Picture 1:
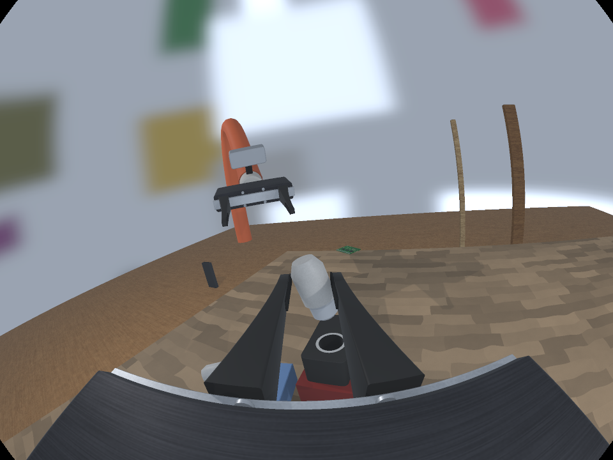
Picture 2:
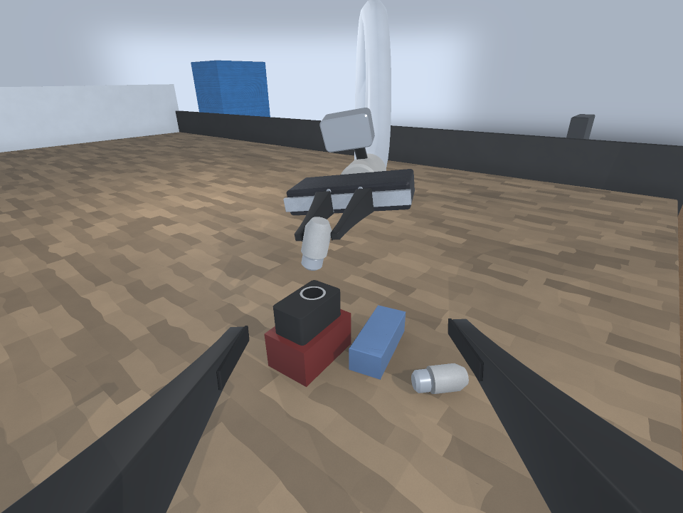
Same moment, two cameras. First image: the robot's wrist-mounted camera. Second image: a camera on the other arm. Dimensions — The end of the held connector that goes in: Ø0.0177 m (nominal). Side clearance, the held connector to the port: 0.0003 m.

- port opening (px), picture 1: (331, 342)
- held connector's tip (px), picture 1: (327, 314)
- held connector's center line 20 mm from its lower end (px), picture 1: (316, 290)
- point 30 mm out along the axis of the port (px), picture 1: (325, 309)
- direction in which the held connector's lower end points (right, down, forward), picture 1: [0.38, 0.90, 0.21]
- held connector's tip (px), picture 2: (311, 266)
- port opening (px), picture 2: (312, 292)
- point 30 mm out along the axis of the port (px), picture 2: (311, 262)
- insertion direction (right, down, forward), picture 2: [0.01, 0.90, 0.43]
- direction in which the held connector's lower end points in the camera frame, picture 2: [-0.20, 0.86, 0.47]
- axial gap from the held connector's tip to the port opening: 0.0256 m
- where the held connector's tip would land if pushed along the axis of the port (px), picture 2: (312, 292)
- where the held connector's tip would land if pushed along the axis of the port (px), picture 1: (331, 342)
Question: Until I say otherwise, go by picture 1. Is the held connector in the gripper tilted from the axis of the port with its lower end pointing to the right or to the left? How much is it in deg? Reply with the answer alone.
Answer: right, 13°
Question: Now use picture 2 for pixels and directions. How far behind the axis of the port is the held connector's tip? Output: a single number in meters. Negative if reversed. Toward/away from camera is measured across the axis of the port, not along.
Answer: 0.0002
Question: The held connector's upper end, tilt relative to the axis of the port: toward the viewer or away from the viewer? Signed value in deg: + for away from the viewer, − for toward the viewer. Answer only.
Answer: -4
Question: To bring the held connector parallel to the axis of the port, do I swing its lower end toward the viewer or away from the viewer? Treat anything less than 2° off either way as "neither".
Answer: toward
